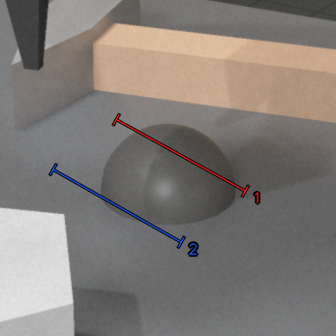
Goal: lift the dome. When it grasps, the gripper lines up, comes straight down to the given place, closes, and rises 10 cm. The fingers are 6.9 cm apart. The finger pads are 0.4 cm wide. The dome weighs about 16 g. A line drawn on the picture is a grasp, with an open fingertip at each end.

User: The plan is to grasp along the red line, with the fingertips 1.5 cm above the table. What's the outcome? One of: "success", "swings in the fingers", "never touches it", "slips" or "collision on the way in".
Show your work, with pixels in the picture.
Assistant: Open fingertips: (116, 119) and (245, 191)
Way in: clear.
The fingers overlap it by 0.9 cm from their tips.
They meet a corner or a slope.
That's too steep for friction to hold.
Answer: slips
